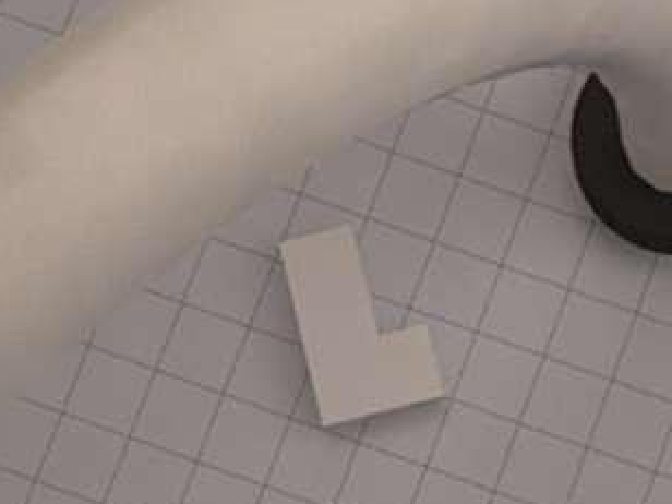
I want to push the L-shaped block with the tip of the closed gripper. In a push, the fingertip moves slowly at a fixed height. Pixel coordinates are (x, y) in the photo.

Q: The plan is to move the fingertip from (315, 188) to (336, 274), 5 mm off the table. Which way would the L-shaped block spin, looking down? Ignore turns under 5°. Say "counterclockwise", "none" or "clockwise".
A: none
